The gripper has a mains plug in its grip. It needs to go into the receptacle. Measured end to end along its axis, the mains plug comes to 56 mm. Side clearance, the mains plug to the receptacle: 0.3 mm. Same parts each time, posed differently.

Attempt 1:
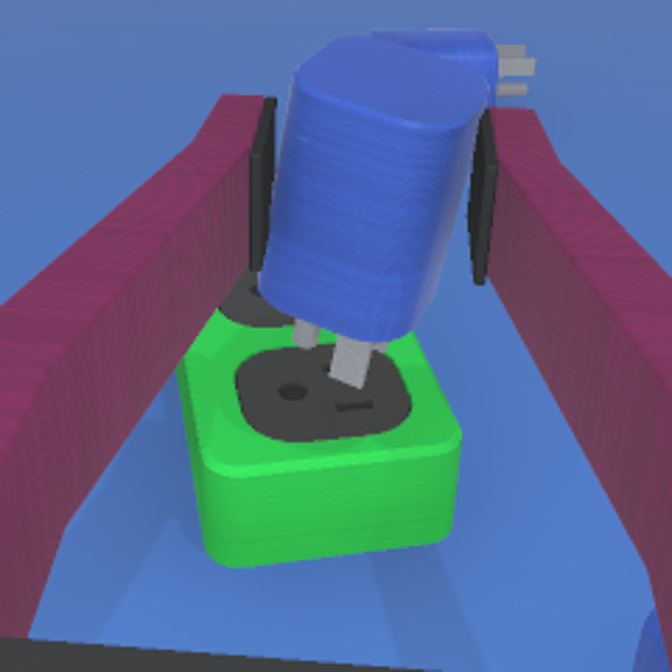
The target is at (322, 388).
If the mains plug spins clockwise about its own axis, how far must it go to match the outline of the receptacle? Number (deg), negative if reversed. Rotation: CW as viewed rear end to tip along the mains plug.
-34

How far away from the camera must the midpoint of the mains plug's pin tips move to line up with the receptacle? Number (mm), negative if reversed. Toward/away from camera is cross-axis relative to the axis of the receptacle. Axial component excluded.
9.6
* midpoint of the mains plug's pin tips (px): (333, 353)
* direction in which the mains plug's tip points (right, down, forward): [-0.16, 0.85, 0.50]

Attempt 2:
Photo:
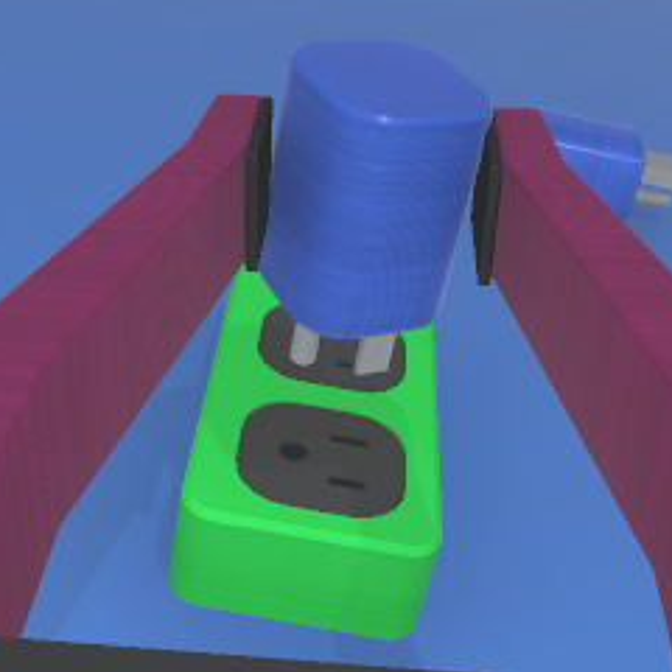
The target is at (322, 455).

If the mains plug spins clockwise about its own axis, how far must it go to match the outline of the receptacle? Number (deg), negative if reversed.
30

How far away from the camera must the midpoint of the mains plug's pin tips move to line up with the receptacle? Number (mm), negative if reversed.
3.8
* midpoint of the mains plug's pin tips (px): (330, 354)
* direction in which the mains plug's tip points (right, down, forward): [-0.16, 0.86, 0.49]

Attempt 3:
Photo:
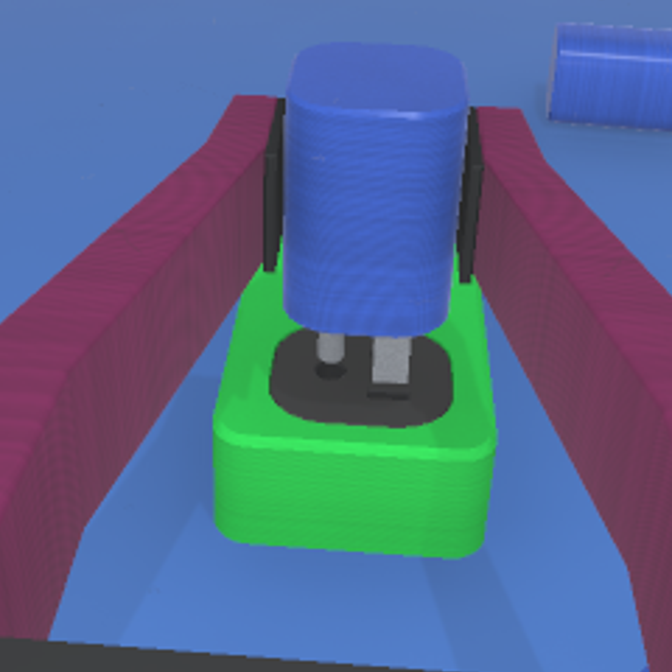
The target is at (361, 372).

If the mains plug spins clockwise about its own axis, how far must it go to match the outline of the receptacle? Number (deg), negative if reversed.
0

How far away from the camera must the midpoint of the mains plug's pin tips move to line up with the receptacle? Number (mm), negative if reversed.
0.0
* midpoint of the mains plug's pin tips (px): (362, 359)
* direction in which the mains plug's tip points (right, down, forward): [-0.02, 0.87, 0.48]

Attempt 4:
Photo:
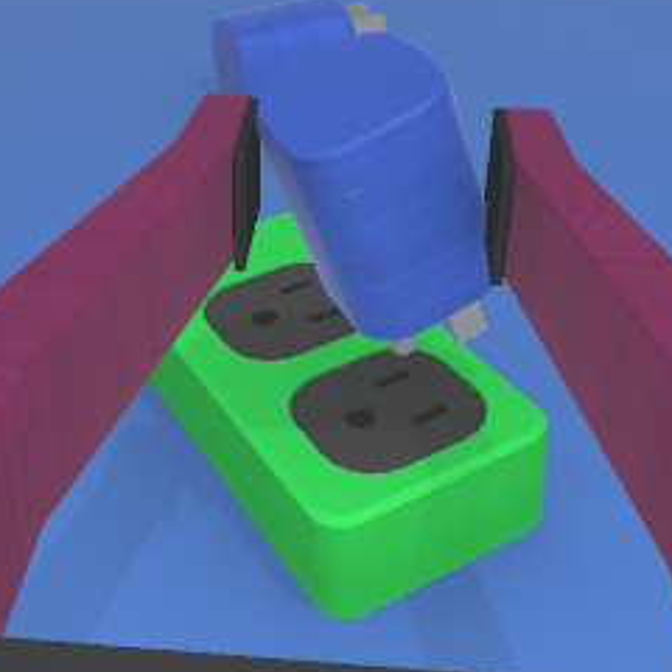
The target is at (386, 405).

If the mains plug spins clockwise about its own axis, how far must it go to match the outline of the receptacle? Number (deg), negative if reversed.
-6

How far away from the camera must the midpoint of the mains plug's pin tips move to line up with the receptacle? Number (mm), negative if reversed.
-8.1
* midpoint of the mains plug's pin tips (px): (431, 332)
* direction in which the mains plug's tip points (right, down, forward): [0.32, 0.75, 0.58]

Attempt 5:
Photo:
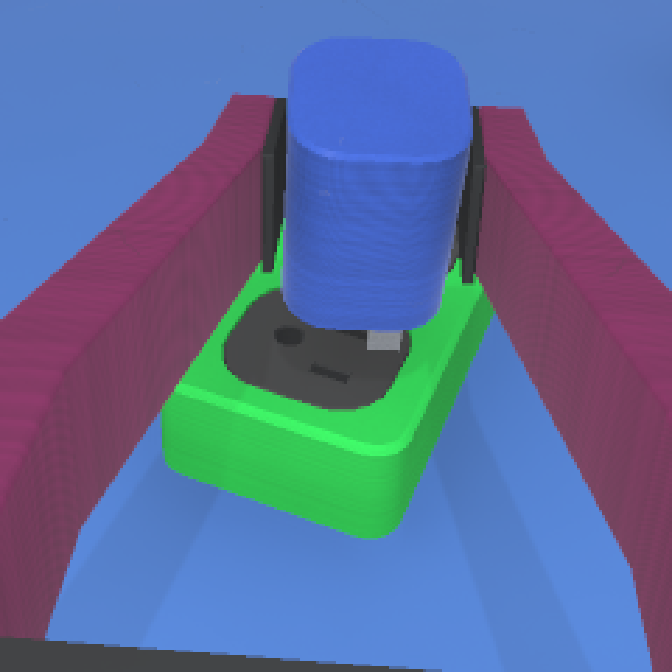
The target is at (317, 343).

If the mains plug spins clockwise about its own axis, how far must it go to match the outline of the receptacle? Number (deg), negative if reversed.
22

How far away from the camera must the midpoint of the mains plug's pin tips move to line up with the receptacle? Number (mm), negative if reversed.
-3.3
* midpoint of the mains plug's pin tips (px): (355, 321)
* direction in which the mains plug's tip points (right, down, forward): [-0.04, 0.70, 0.71]

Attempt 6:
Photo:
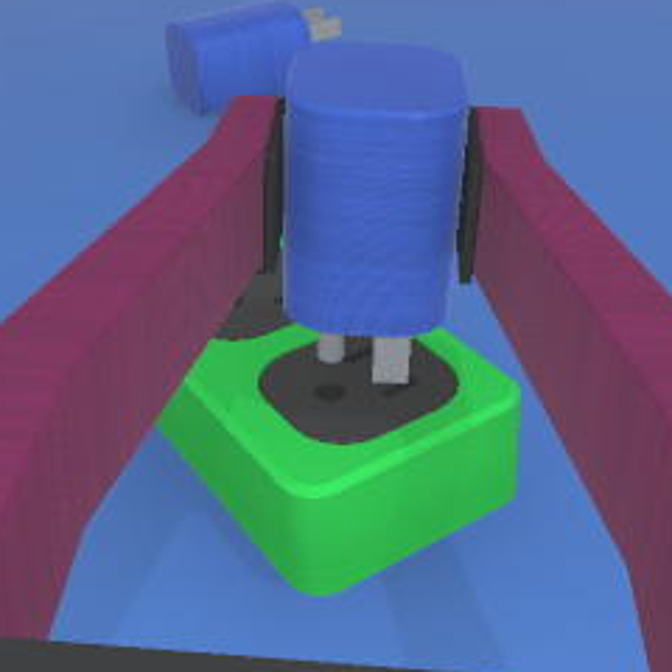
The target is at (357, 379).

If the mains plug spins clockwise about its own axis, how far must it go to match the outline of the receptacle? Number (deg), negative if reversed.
-37

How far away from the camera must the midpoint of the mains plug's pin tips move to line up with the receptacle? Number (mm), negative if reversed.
-1.8
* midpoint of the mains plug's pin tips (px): (362, 359)
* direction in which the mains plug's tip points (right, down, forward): [-0.02, 0.87, 0.48]

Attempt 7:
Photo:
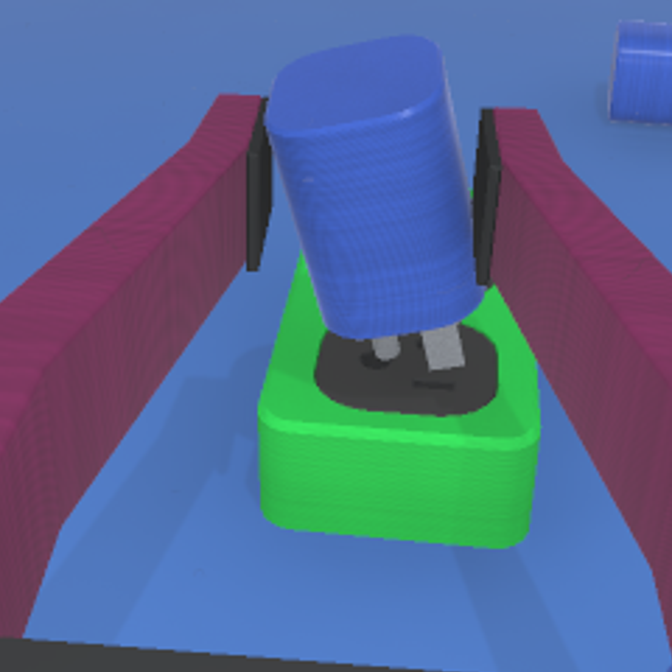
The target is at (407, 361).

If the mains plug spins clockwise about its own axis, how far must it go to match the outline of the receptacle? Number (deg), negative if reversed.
3
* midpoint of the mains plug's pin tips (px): (419, 348)
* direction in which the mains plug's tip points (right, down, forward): [0.24, 0.82, 0.51]

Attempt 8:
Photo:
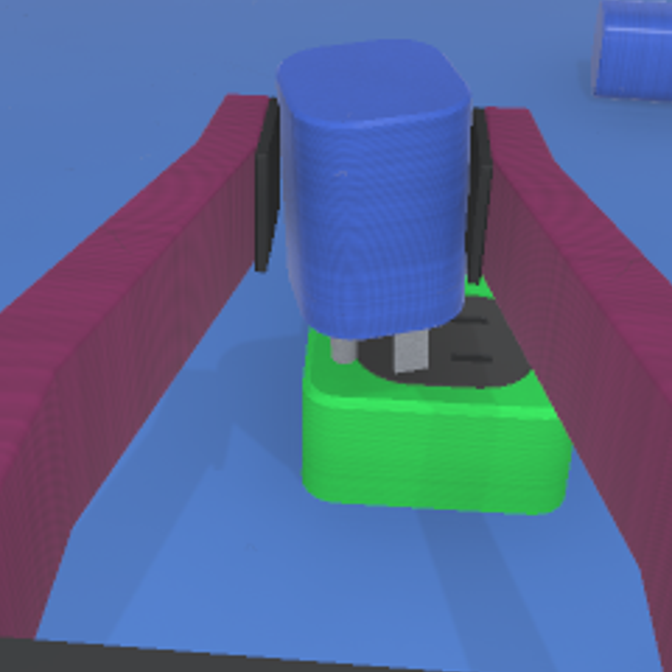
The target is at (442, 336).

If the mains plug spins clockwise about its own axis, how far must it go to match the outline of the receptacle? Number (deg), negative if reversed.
16

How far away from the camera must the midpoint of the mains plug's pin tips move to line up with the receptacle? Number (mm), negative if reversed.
7.9
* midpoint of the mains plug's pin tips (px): (374, 352)
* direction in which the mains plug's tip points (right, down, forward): [0.05, 0.85, 0.53]
